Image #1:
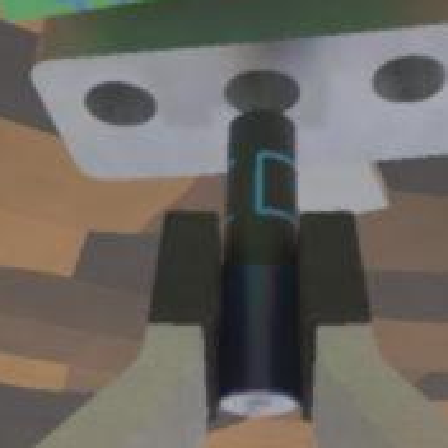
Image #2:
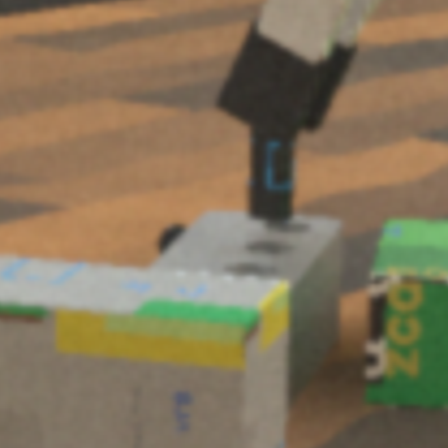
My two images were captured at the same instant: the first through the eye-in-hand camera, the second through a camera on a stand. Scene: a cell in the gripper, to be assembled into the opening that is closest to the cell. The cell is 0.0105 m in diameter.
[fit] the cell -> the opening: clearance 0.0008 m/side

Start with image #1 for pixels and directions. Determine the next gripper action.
It's lined up and straight, so slide it straight in.
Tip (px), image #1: (262, 128)
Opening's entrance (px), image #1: (262, 93)
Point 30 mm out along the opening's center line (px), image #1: (261, 263)
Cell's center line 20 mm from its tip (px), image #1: (260, 242)
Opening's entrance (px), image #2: (269, 247)
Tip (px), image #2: (270, 218)
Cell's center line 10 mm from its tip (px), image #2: (271, 174)
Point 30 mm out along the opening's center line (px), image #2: (272, 116)
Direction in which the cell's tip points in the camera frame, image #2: [-0.05, 0.92, 0.39]
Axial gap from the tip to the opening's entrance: 7 mm
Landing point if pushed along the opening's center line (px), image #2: (269, 247)
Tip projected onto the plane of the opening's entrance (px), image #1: (262, 93)
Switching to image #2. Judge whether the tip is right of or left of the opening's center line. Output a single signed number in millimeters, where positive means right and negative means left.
0
